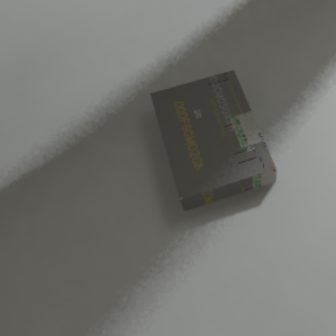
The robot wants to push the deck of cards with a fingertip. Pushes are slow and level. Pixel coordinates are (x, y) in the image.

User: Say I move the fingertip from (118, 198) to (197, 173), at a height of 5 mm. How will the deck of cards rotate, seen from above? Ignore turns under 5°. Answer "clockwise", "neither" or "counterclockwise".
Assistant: counterclockwise
